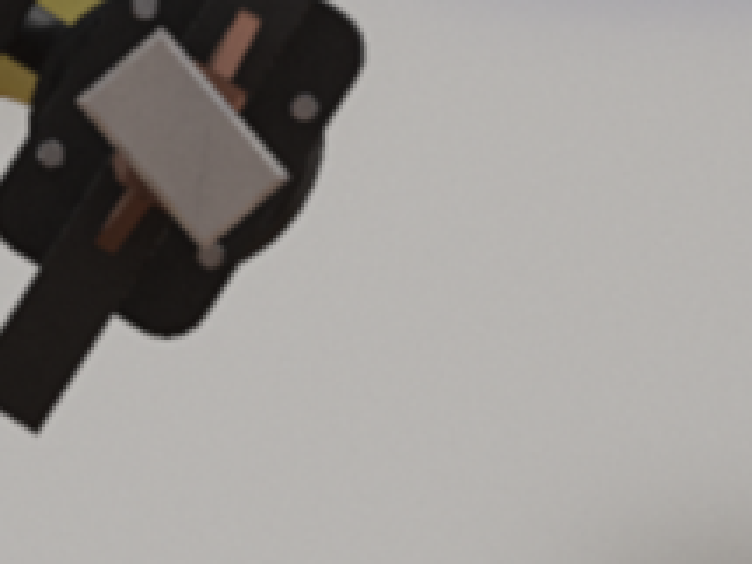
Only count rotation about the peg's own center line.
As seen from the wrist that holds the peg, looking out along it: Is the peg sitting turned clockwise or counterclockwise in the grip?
Counterclockwise
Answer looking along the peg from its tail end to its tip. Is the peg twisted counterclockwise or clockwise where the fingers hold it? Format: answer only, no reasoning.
Counterclockwise
